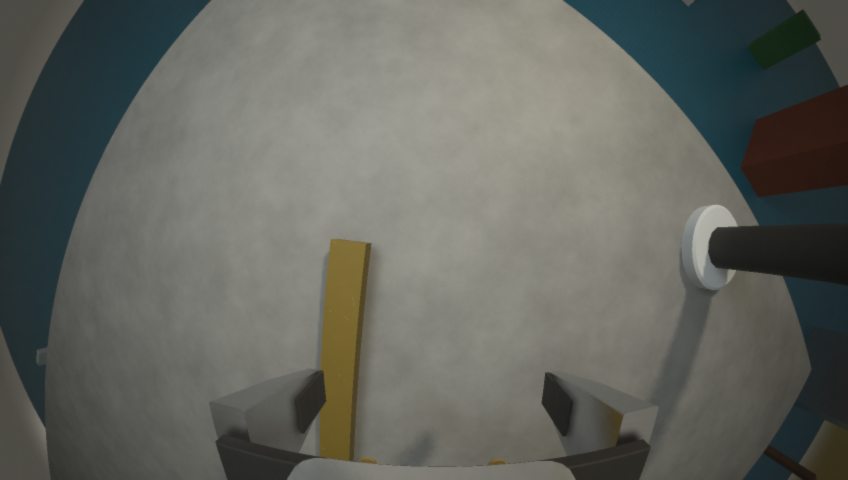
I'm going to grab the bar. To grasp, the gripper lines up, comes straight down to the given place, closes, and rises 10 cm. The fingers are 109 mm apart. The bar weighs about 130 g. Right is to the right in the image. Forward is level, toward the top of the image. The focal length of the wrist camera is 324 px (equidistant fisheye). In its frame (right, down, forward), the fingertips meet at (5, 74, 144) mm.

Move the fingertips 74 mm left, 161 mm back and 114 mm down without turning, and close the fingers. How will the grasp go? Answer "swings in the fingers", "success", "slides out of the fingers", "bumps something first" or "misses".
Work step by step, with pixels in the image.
Open fingertips: (308, 467) and (413, 478)
Their height above the table: 10 mm
Way in: clear.
The fingers overlap it by 12 mm from their tips.
Width at the pads: 28 mm
Once gripped, the pads press on it head-on.
Weight: about 130 g
Center of mass: (339, 374), 115 mm horizontally from the middle of where it's gripped
The pads can hold that.
Answer: success

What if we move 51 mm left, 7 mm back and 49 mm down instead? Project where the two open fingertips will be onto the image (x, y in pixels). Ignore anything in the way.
(279, 356) and (440, 367)

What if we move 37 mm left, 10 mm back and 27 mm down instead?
(284, 376) and (464, 387)

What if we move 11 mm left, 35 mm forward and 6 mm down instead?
(304, 317) and (525, 320)

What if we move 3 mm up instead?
(323, 388) and (544, 390)

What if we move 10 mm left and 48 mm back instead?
(317, 456) and (514, 463)

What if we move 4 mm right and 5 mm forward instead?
(331, 377) and (551, 378)
